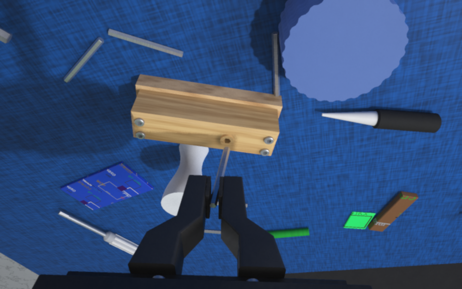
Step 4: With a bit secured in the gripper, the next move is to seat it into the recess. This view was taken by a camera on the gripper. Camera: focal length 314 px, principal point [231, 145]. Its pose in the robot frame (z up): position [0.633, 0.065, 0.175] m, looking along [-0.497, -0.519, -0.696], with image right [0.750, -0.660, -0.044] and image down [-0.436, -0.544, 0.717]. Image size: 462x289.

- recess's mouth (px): [226, 141]
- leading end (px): [227, 148]
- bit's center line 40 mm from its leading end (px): [214, 198]
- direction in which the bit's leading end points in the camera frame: [0.15, -0.63, 0.76]
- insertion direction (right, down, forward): [0.04, -0.72, 0.70]
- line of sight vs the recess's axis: 45°
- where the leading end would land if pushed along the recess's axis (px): [227, 141]
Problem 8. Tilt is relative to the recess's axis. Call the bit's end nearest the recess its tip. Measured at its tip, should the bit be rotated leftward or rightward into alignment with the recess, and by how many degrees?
Leftward, 6°
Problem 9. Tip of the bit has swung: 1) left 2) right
2
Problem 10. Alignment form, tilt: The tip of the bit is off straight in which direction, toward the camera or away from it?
The tip is off straight by 5° away from the camera.
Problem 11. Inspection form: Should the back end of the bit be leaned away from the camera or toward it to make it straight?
The back end should be leaned 5° away from the camera.
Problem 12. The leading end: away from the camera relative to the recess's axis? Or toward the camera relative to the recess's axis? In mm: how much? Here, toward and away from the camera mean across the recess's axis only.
away, 1 mm
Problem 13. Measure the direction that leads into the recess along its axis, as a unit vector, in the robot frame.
[0.00, 0.00, -1.00]
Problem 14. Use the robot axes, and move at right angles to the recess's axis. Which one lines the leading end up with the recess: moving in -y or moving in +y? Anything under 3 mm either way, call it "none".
none
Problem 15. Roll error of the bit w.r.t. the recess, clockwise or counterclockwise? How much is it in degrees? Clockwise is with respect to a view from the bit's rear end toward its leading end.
Unclear from this view: somewhere between 11° clockwise and 40° counterclockwise. I'd look again from closer, or from another side.
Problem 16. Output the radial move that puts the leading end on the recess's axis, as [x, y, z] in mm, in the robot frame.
[0.1, 0.7, 0.0]
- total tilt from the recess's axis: 8°
